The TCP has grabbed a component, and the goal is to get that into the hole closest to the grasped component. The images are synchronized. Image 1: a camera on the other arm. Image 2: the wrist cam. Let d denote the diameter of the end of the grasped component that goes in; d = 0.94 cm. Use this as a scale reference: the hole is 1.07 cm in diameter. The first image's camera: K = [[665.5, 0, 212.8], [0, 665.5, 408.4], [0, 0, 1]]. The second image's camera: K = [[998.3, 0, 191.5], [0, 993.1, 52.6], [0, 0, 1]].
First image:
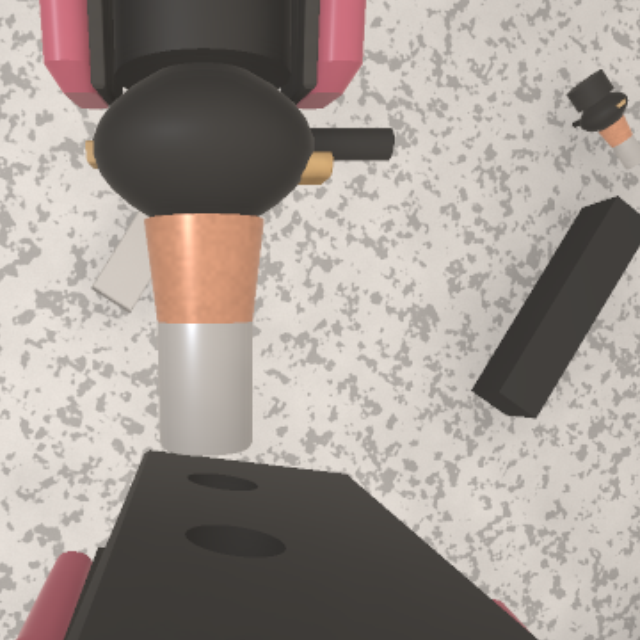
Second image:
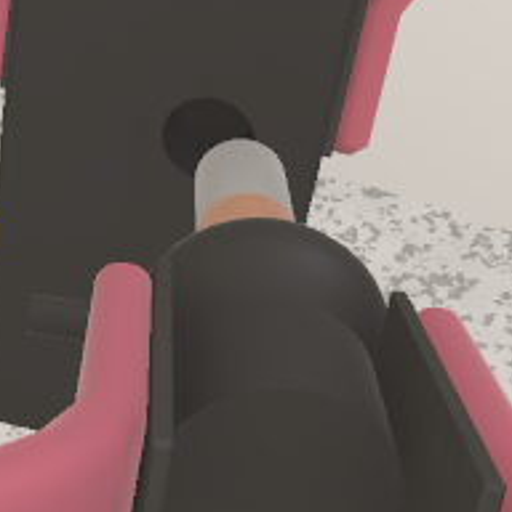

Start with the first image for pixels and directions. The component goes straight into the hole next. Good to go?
No. Tilt the component's rear end 7° right and 5° away from the camera, pivoting on its tip. Shift the component 4 mm right and 2 mm away from the camera. Then slide it straight in.
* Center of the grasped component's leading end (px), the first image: (206,445)
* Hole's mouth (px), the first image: (235,540)
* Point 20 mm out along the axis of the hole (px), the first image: (261,350)
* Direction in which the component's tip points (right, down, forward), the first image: [0.01, 0.98, 0.18]
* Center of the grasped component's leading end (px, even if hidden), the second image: (239,178)
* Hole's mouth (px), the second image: (208,139)
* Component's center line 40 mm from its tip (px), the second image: (269,447)
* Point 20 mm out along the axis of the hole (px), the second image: (181,234)
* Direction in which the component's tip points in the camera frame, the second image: [0.00, -0.33, 0.95]
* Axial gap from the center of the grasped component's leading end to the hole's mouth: 10 mm
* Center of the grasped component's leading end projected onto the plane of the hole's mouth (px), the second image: (248,135)
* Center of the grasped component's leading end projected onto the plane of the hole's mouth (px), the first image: (193,539)
